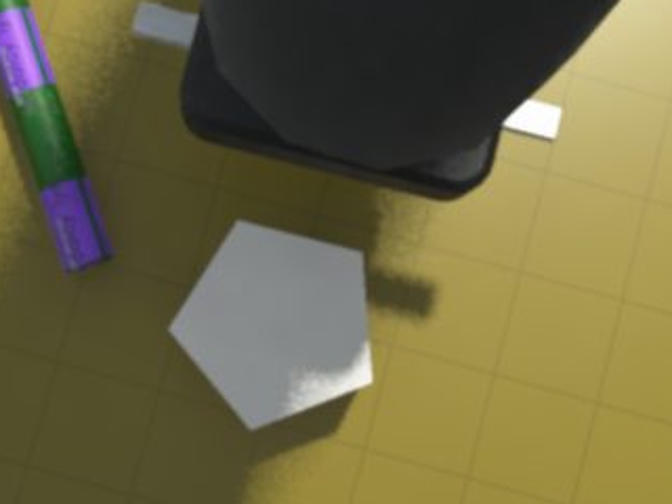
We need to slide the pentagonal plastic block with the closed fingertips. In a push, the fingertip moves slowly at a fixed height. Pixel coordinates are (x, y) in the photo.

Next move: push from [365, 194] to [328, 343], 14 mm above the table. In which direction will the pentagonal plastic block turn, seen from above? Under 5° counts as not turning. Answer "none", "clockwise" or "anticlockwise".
clockwise

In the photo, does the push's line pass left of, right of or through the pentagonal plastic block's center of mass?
Right of it

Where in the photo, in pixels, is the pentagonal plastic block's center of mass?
[276, 323]

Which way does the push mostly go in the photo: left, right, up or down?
down
